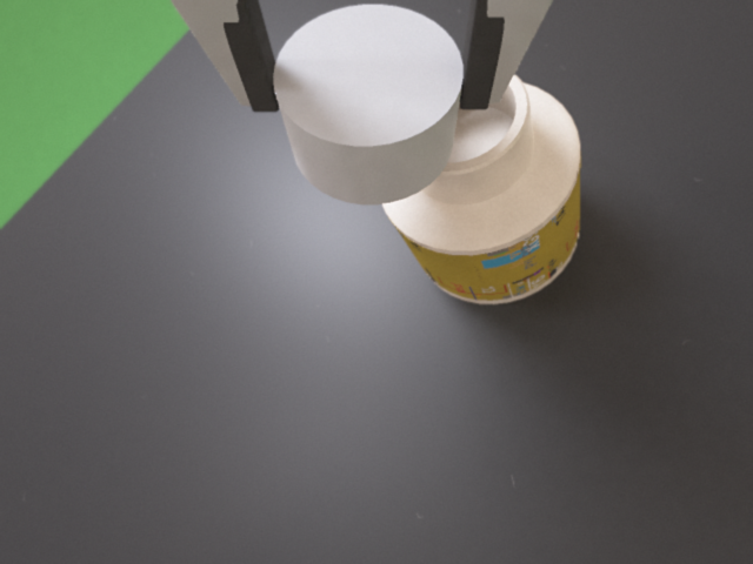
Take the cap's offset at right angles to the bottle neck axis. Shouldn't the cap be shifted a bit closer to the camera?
No

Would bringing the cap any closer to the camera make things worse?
Yes

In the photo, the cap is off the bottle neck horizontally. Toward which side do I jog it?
The right side

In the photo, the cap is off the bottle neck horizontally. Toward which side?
The left side

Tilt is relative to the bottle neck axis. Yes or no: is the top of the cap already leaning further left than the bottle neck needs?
no

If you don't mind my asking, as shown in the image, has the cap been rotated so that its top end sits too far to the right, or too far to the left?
Its top end sits 16.9° too far to the right.
